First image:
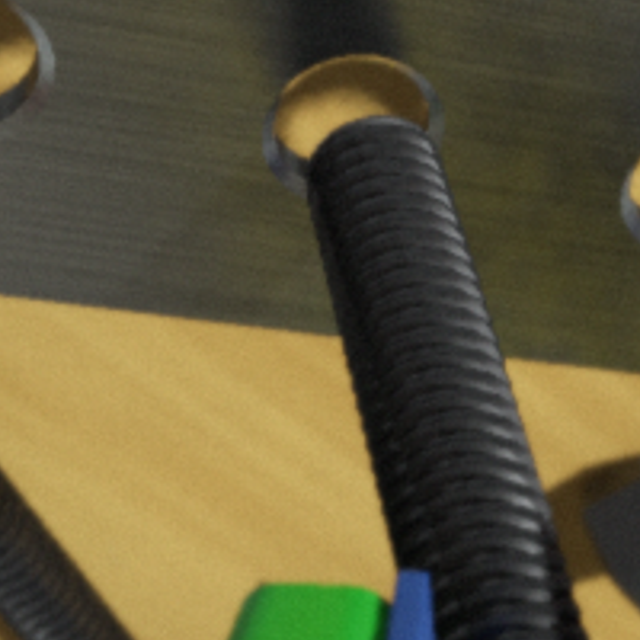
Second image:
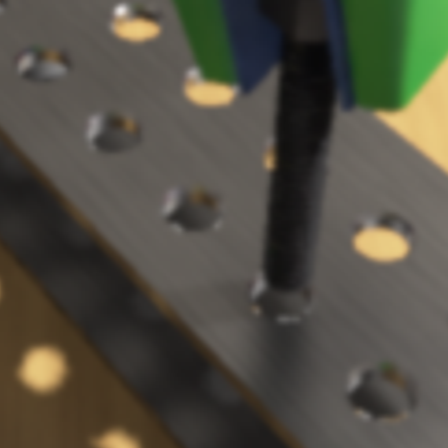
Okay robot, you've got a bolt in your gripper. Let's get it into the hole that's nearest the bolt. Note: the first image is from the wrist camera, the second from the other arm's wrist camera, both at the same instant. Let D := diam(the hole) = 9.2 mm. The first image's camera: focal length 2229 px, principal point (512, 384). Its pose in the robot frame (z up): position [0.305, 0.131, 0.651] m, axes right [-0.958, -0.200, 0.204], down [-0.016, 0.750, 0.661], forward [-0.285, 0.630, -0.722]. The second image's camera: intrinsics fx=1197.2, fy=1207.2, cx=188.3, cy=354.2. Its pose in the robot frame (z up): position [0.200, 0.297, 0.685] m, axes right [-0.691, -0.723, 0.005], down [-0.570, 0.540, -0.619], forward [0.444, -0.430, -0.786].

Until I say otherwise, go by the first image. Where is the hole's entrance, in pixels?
(354, 133)
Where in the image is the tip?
(371, 169)
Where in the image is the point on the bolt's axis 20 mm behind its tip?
(436, 404)
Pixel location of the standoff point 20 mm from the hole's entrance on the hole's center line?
(413, 358)
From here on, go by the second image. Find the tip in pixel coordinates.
(287, 275)
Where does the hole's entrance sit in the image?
(281, 293)
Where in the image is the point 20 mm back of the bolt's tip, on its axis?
(297, 176)
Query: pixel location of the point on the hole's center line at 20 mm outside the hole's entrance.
(291, 198)
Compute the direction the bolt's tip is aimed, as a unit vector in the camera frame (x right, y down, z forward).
[-0.01, 0.62, 0.78]
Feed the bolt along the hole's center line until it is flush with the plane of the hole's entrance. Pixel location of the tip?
(285, 293)
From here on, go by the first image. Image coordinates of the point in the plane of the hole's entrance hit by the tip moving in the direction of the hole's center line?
(360, 127)
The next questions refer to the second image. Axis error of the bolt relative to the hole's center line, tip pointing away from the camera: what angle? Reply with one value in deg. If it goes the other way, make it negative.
0
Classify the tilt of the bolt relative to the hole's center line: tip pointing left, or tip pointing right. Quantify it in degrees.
0°
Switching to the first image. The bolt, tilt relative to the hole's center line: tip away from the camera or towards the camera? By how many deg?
0°
